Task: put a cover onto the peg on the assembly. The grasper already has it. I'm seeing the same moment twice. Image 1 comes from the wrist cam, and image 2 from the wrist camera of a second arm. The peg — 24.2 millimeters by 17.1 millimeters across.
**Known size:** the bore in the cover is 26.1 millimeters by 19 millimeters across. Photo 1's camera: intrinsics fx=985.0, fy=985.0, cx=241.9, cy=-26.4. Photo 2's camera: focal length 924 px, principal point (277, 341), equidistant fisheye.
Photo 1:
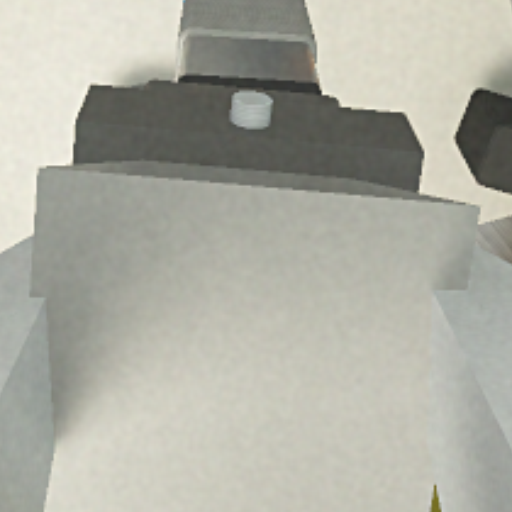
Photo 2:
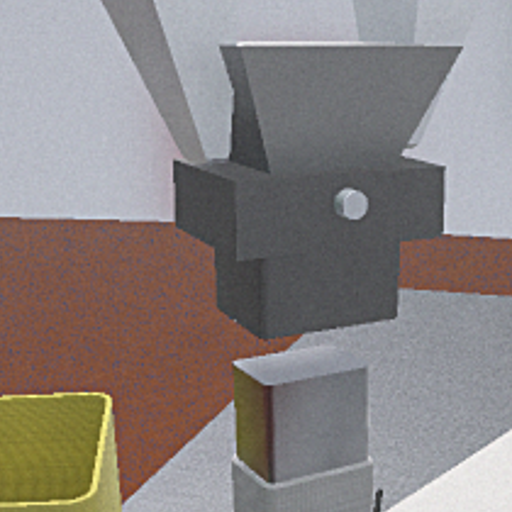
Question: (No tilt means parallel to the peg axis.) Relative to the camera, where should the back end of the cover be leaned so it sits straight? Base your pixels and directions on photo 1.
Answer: Away from the camera
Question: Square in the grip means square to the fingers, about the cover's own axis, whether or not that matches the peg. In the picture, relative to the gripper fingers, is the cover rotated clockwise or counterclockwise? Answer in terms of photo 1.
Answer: It's rotated clockwise.
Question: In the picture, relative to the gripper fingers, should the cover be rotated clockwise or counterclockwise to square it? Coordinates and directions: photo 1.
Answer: It should be rotated counterclockwise.
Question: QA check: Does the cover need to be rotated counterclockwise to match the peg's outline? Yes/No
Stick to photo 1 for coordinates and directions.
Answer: Yes
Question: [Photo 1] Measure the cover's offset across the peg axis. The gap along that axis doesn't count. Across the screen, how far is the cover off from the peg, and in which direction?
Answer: 2.0 mm to the left
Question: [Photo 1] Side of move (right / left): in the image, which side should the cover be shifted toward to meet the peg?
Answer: Right
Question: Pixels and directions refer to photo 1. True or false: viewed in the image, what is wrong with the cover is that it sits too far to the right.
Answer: False
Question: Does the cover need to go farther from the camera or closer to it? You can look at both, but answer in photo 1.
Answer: Closer to the camera, by 1.0 mm.
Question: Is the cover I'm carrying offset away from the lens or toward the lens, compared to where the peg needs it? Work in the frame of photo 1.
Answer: It's offset away from the lens.
